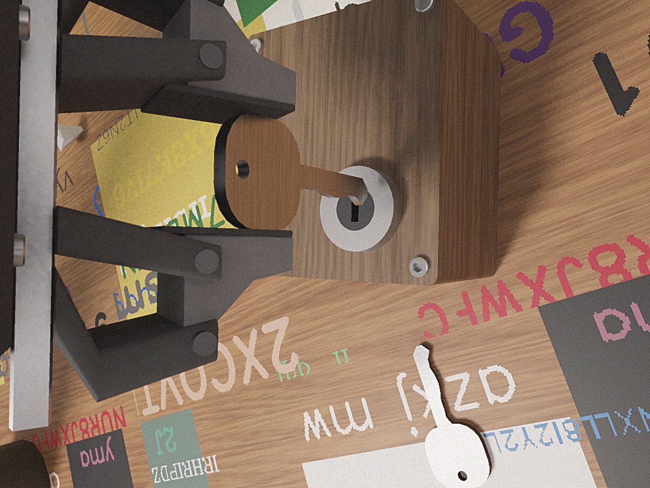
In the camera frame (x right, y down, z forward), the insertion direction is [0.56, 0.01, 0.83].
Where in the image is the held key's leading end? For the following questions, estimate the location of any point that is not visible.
[363, 192]

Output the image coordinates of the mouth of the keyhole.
[355, 208]

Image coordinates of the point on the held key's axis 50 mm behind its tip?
[246, 171]

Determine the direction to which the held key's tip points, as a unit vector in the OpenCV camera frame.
[0.56, 0.01, 0.83]

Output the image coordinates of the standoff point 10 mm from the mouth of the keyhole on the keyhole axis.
[337, 206]

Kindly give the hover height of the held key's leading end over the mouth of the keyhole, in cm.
0.6 cm

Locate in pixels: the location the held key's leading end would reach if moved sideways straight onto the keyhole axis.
[344, 207]

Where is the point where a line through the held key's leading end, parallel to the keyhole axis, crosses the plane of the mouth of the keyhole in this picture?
[374, 194]

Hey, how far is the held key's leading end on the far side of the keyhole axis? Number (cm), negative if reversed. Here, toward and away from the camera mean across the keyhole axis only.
-0.6

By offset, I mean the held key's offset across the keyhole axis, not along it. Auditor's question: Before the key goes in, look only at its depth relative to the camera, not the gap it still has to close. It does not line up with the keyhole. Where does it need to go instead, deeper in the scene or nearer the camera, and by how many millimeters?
Deeper in the scene, 6 mm

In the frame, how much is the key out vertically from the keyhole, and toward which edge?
5 mm, toward the top edge

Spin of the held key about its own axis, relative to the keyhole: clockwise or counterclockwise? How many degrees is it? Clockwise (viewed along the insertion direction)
0°

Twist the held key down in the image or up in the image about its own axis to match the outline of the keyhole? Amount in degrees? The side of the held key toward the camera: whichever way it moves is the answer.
0°

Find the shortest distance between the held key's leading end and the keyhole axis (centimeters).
0.8 cm
